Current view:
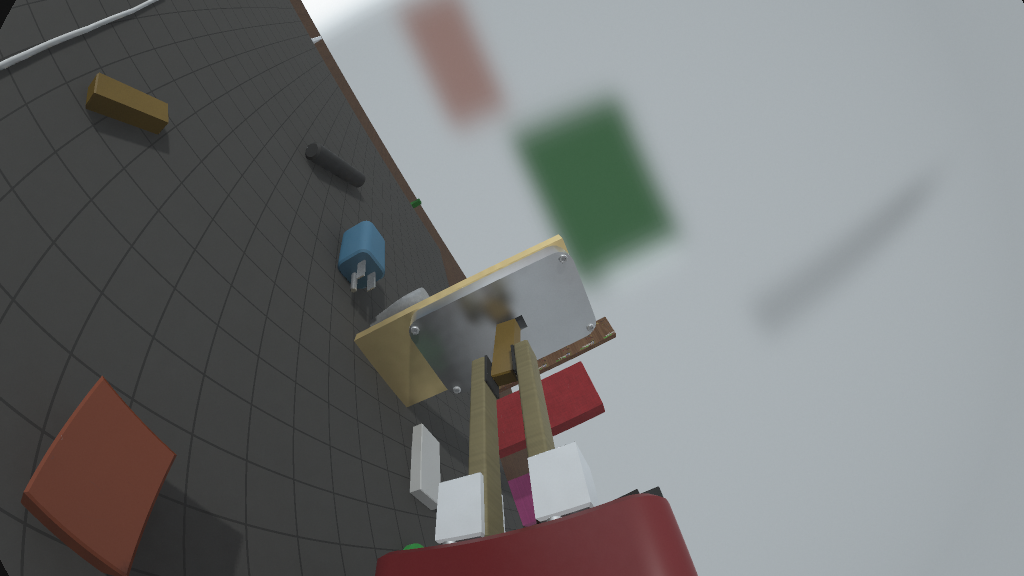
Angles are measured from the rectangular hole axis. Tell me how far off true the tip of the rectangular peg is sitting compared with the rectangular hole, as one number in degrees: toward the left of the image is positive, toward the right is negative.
-13.0°

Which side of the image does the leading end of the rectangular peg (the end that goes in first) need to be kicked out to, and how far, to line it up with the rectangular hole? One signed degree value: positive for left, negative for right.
13.0°

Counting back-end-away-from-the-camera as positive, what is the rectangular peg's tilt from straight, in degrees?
4.6 degrees

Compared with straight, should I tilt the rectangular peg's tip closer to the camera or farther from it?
Farther from the camera.

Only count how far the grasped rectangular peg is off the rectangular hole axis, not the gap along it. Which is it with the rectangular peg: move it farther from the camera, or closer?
Move it farther from the camera, 2.6 mm.

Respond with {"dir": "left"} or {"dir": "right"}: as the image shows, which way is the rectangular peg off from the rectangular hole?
{"dir": "left"}

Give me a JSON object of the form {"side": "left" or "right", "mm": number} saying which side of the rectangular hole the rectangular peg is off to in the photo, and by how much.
{"side": "left", "mm": 4.0}

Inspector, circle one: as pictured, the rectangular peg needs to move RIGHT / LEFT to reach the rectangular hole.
Right
